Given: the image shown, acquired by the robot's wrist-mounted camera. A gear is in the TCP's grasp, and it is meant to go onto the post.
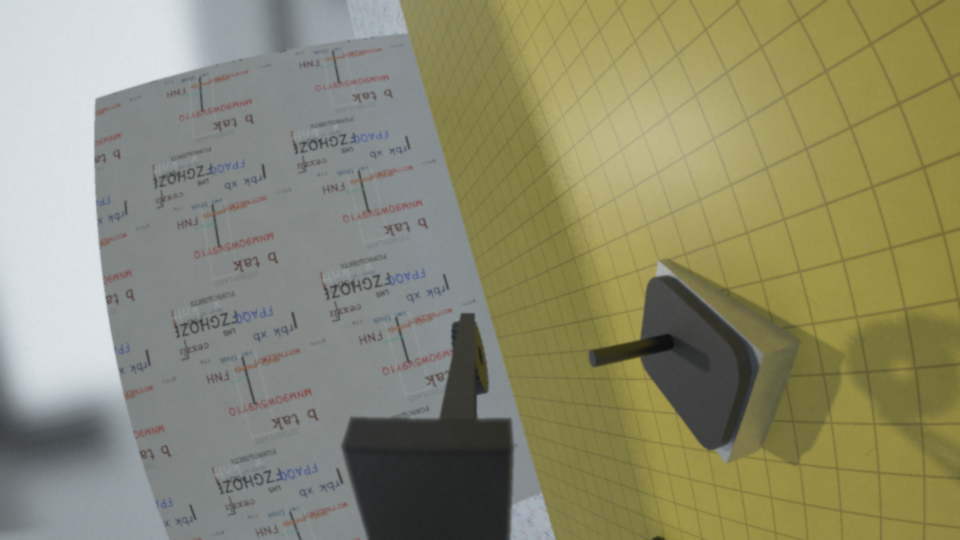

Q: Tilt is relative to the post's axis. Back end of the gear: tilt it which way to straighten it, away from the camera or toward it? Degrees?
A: Toward the camera, 15°
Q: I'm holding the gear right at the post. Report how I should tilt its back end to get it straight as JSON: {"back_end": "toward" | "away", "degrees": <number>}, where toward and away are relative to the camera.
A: {"back_end": "toward", "degrees": 15}
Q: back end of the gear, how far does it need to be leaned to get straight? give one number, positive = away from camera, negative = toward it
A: -15°
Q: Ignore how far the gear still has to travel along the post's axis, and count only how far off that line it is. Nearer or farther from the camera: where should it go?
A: farther
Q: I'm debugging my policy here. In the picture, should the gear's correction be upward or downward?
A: Downward
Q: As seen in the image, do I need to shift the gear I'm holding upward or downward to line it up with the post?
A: downward
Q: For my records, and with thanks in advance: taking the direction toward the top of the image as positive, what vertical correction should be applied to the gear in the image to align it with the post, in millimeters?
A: -9.3 mm
